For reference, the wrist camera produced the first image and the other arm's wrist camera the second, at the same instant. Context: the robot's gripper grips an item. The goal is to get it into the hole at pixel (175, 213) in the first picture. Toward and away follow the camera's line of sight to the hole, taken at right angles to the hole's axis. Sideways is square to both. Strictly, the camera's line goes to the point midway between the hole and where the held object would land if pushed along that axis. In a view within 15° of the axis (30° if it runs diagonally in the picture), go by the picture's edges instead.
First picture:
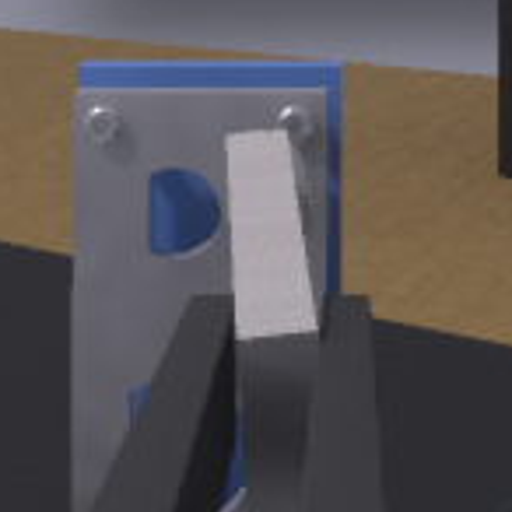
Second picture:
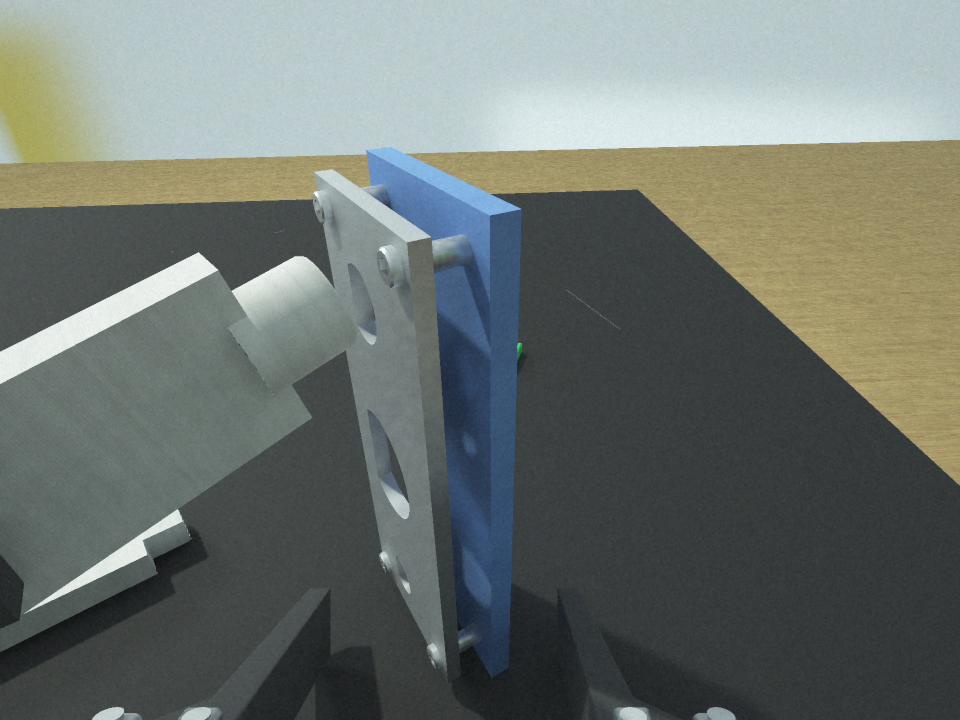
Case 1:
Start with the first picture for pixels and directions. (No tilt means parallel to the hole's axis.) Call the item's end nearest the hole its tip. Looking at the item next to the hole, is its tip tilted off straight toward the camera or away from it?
Its tip is tilted off toward the camera.
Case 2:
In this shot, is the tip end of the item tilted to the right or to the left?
It's tilted to the left.
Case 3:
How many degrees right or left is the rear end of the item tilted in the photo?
13.5° right.
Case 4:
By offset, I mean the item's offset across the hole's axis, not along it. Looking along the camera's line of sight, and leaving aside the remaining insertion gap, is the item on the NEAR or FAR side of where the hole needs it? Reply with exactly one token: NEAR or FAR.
NEAR
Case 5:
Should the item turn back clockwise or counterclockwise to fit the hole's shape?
clockwise
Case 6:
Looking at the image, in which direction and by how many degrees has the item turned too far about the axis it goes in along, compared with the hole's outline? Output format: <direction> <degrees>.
counterclockwise 2.2
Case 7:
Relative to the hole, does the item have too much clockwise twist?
No.
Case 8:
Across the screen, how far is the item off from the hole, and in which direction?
10.0 mm to the right
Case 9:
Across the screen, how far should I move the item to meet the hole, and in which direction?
10.0 mm to the left
